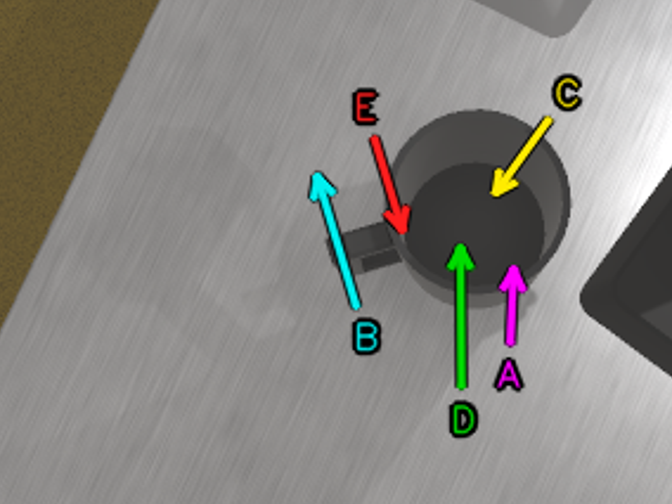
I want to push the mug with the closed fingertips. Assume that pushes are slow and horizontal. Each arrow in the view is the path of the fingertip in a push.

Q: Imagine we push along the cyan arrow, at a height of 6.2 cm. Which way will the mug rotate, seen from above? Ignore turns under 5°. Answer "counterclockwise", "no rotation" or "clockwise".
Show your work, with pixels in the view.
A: The push goes from [356, 305] to [317, 176].
In the view, it goes mostly up.
The center of mass is at [463, 224]. Projected to the push's height, it's at [463, 217].
The push's line passes left of the center of mass.
Pushing up, left of the center of mass, turns it clockwise.
Answer: clockwise
